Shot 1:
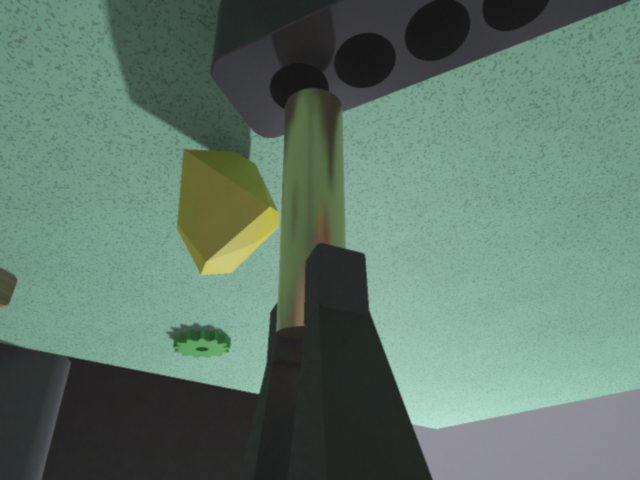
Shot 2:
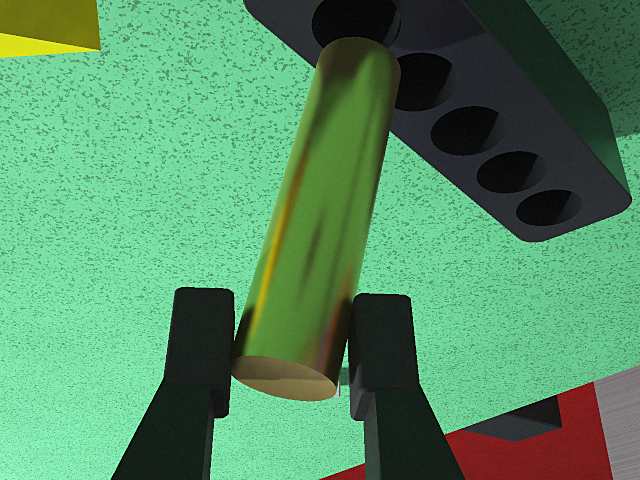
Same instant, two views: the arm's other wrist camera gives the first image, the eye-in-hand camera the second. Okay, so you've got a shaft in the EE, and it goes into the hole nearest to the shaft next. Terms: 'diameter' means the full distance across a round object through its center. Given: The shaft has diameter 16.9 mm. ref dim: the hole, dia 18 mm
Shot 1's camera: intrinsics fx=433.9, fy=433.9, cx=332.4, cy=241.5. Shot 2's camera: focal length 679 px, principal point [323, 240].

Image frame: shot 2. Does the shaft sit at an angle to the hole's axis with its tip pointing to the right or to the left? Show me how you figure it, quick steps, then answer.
Tip at [359, 70]
50 mm back along its center line: [304, 286]
If it were straight, that would be at [362, 291]
The difference has a component of 57.4 px to the left
At about 6.17 px/mm, that's 57.4 / 6.17 = 9.3 mm
Its tail end leans asin(9.3 / 50) = 11° that way, so its tip points to the right
Answer: Right
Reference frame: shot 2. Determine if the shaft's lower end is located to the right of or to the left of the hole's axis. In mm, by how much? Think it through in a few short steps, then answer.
Tip at [359, 70], hole at [356, 25]
Gap along the axis ≈ 8.4 mm
Pushed straight in, it lands at [358, 41]
Its miss has a component of 2.3 px to the right
Scale that way ≈ 4.89 px/mm
Offset = 2.3 / 4.89 = 0.5 mm
Answer: Right, 0.5 mm
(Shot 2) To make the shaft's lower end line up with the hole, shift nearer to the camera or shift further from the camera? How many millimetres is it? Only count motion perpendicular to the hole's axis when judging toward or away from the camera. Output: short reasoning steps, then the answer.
Shot 2: tip at [359, 70], hole at [356, 25]
Shot 1: tip at [313, 108], hole at [299, 89]
Let g be the gap along the axis, d the offset away from shot 2's camera, and s the offset to the right in shot 2
s ≈ 0.5 mm
In shot 2 it looks 8.5 mm out along the axis: 0.65 g + 0.76 d = 8.5
In shot 1 it looks 4.0 mm across the axis (right is positive): 0.97 d + 0.24 s = 4.0
Solving: g = 8.4 mm, d = 4.0 mm
Answer: Nearer, 4.0 mm
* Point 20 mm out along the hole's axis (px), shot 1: [301, 135]
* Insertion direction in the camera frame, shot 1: [-0.07, -0.84, 0.54]
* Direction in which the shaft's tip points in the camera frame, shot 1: [-0.01, -0.92, 0.39]
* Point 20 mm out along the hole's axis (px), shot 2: [357, 98]
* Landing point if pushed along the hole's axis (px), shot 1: [312, 90]
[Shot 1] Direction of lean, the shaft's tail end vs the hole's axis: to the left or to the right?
Left
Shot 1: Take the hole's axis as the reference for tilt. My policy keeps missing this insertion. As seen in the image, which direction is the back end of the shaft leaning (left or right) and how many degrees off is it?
Left, 3 degrees
